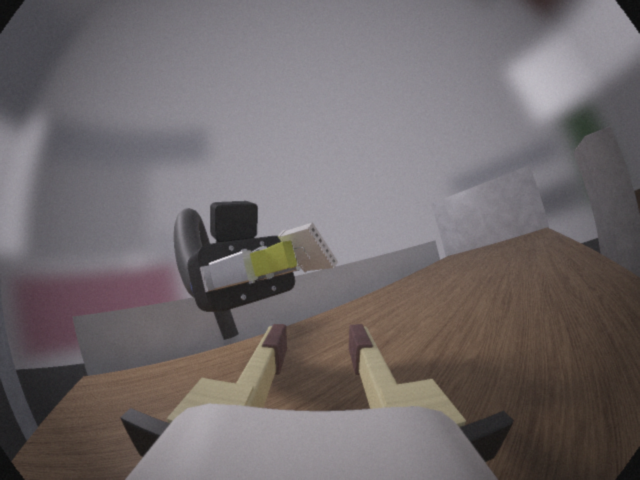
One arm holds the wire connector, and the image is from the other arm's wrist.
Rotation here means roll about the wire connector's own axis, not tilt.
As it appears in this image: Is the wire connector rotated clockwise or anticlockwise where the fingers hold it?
Anticlockwise
